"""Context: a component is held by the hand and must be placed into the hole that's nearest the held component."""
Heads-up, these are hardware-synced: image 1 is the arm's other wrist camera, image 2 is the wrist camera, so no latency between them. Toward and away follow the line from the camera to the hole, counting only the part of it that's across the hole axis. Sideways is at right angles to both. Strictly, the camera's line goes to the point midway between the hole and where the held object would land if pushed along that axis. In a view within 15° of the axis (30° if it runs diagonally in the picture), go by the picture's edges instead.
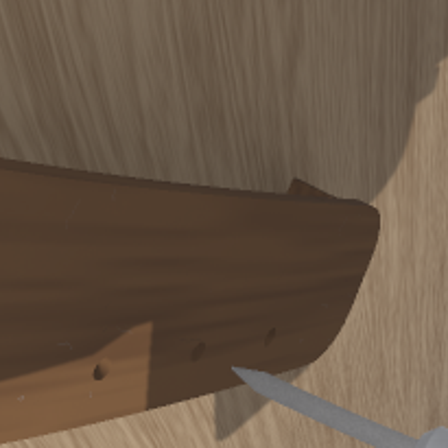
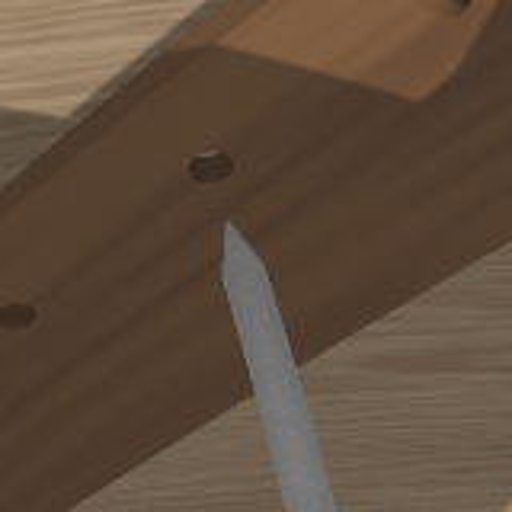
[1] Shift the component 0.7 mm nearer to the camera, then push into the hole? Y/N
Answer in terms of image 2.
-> No. Swing the component's back end 4 deg to the left and 3 deg nearer to the camera, pivoting on its tip. Then make that move, and push it straight in.
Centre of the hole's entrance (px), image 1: (198, 352)
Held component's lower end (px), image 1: (232, 368)
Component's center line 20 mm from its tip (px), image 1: (333, 416)
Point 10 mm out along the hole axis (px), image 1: (244, 379)
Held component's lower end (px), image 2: (228, 224)
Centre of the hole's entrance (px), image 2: (211, 167)
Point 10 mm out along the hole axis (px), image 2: (229, 242)
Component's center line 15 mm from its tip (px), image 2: (267, 353)
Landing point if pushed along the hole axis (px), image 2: (216, 171)
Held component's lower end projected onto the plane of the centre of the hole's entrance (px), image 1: (199, 348)
